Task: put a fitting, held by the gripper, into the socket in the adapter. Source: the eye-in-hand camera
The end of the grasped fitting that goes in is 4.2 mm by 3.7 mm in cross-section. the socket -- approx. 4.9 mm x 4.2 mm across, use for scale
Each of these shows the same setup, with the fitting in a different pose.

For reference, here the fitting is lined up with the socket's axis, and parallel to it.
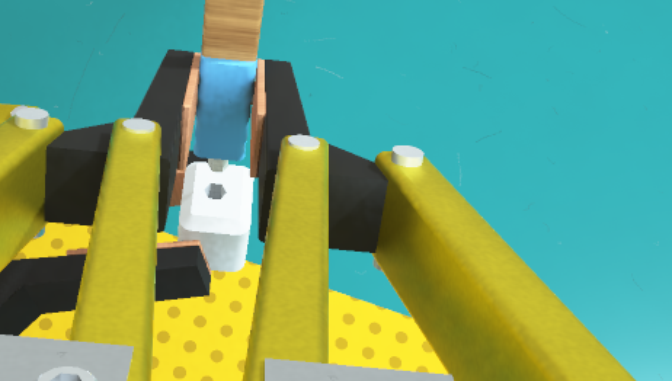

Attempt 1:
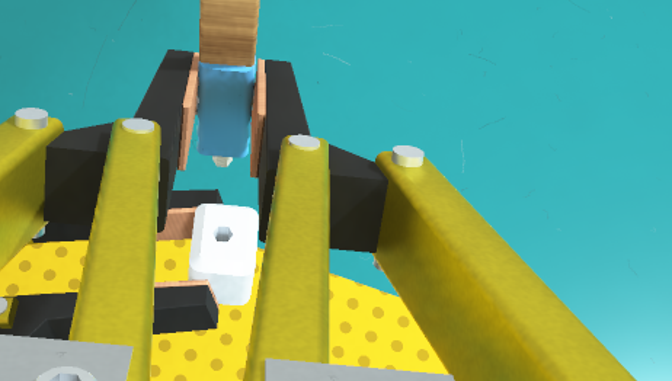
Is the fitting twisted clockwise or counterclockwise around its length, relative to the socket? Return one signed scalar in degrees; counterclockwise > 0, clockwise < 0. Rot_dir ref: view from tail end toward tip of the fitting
0
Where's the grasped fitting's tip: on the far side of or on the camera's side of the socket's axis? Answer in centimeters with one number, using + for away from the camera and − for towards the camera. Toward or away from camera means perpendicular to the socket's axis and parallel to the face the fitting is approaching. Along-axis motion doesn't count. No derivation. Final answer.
0.0

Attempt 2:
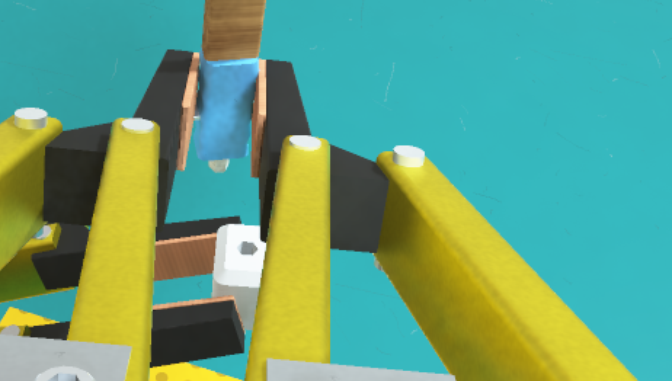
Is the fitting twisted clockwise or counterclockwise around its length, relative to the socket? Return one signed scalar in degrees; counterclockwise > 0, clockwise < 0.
14
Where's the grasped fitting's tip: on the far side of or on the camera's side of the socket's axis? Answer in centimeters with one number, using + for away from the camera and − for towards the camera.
0.1

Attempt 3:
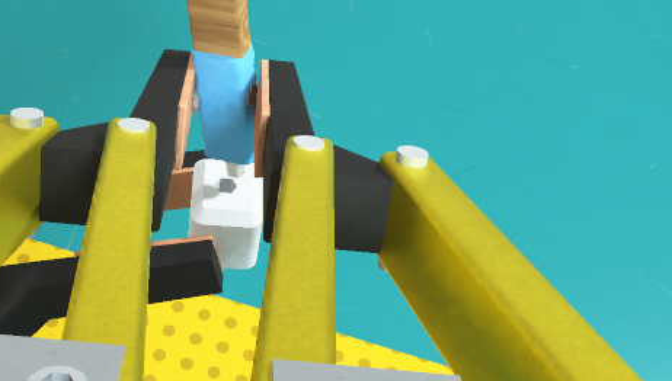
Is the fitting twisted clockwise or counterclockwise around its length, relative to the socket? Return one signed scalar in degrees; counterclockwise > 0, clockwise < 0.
-20
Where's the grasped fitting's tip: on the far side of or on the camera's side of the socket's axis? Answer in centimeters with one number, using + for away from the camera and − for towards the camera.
-0.1

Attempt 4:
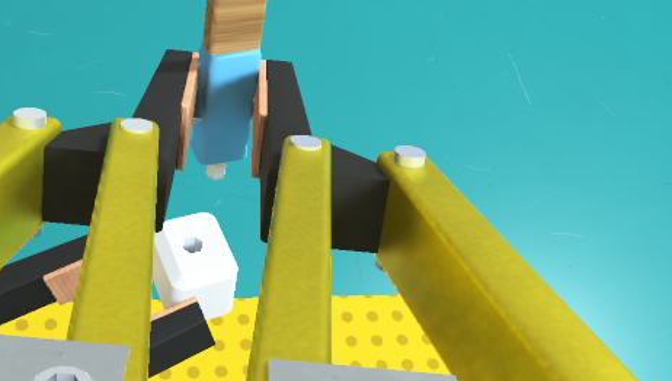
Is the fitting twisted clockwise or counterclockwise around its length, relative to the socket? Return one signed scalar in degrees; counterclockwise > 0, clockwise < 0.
-1
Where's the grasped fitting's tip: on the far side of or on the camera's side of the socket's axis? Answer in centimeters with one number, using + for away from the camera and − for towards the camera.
0.4

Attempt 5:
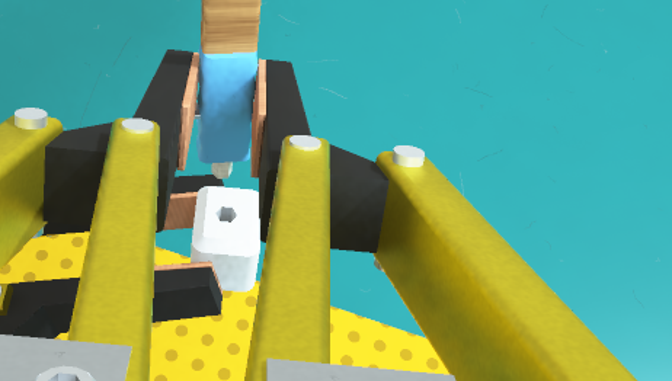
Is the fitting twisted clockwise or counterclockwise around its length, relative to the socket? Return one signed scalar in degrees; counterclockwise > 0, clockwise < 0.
11
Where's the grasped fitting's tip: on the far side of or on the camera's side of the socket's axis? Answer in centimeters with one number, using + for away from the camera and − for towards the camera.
-0.4

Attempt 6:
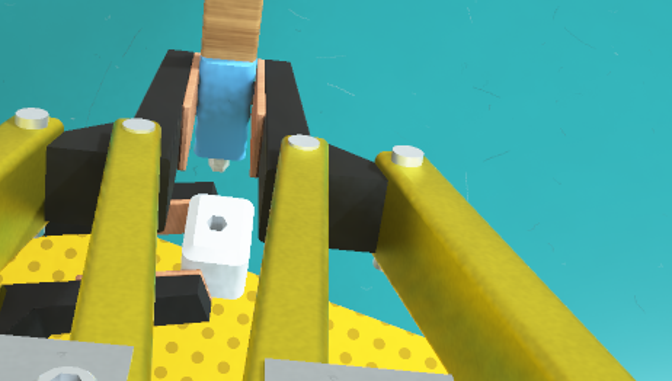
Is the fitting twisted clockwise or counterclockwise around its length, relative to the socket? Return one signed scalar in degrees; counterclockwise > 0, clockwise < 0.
2
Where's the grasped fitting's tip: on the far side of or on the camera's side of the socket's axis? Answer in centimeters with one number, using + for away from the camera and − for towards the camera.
-0.2

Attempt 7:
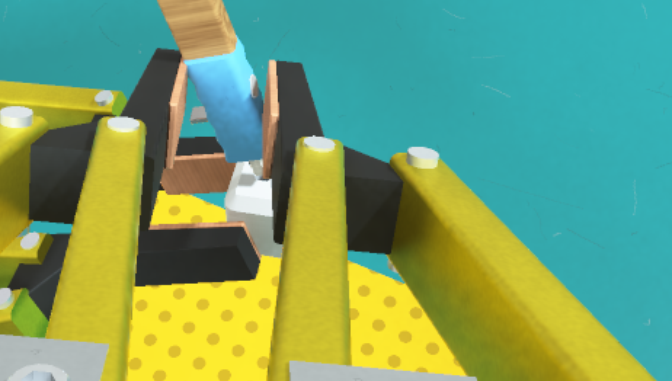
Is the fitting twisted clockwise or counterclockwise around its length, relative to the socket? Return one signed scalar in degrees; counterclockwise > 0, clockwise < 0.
6
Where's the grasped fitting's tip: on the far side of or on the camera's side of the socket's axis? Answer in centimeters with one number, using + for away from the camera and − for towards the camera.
-0.2
